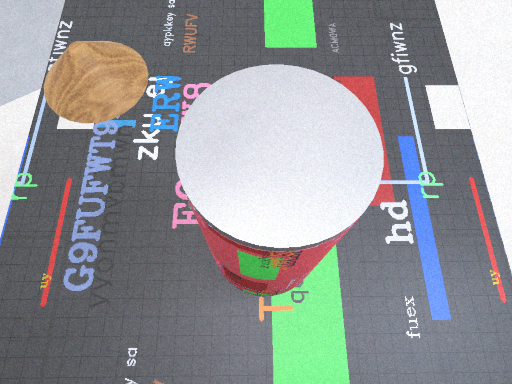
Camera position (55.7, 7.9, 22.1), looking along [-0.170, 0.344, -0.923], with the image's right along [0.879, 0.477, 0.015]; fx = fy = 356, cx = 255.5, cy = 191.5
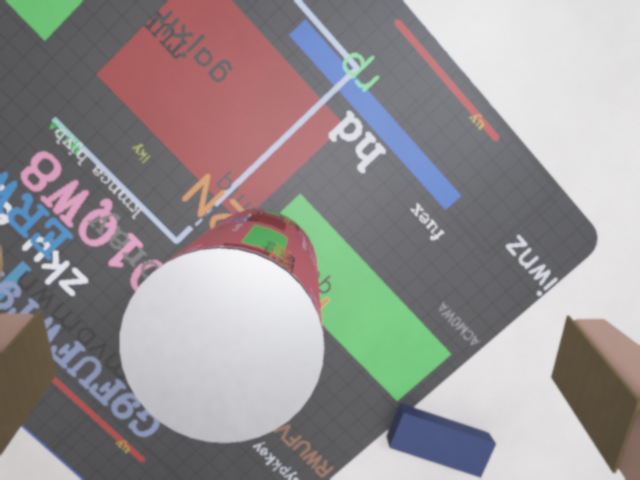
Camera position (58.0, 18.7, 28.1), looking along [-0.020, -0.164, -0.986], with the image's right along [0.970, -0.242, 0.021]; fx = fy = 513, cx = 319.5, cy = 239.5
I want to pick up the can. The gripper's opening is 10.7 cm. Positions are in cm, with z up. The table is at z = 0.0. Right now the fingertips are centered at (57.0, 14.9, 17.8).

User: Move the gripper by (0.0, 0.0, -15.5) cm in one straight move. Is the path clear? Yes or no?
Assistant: No

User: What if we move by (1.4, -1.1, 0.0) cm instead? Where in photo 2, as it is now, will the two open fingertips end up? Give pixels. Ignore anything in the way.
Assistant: (128, 373) and (627, 376)

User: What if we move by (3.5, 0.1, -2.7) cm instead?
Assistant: (230, 268) and (639, 273)
